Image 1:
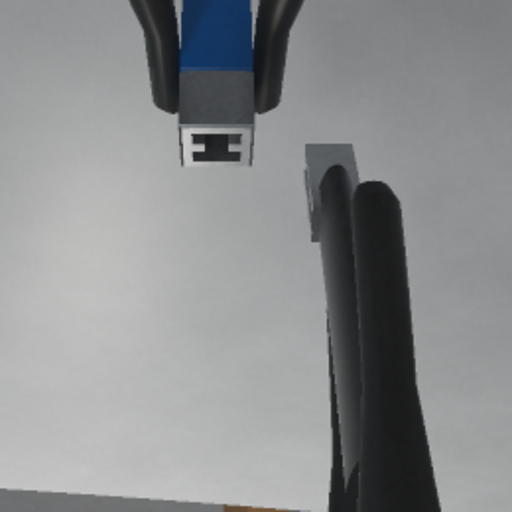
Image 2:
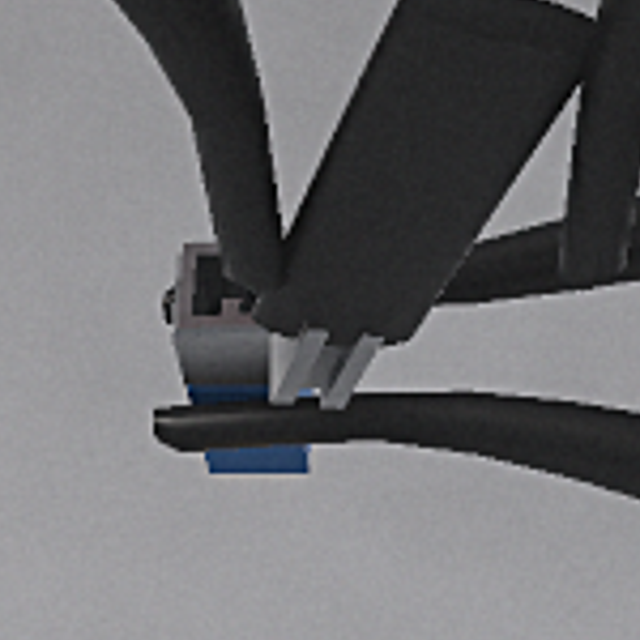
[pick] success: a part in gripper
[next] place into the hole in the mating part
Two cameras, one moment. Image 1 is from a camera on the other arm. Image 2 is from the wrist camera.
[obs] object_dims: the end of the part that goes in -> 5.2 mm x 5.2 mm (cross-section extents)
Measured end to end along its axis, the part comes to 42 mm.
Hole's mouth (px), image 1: [216, 147]
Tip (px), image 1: [327, 161]
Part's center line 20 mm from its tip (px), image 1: [346, 287]
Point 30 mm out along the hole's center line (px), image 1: [216, 375]
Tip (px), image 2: [305, 376]
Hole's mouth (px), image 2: [232, 283]
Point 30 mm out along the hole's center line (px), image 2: [183, 42]
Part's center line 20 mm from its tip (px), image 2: [384, 229]
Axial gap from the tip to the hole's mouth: 6 mm
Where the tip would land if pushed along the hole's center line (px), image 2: [311, 416]
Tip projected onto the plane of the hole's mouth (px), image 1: [324, 117]

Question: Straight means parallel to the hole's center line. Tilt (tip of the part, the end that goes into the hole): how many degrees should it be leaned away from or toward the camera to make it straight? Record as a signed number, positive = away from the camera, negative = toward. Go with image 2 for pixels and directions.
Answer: -3.5°

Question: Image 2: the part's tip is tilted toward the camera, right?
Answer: no

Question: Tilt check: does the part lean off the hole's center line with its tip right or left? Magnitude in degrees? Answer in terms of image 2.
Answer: 17.2° left

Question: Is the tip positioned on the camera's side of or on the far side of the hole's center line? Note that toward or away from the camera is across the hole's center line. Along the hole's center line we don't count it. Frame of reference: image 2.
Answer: Camera's side

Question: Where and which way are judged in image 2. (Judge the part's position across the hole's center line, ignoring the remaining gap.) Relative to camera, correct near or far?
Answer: Far

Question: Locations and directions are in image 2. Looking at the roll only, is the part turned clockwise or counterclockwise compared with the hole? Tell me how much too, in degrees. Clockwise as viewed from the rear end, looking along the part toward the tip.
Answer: 3.2° counterclockwise

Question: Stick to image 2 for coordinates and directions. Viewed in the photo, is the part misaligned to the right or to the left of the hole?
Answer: Right

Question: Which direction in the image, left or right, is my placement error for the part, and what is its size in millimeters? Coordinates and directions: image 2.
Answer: Right, 4 mm

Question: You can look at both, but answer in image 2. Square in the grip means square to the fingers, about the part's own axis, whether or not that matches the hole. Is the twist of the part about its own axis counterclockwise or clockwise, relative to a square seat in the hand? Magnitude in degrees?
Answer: 1.5° counterclockwise

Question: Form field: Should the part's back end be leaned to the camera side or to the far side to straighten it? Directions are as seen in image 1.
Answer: The back end should be leaned 17.5° to the far side.

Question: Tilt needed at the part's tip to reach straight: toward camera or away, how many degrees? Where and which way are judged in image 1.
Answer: Toward, 17.5°
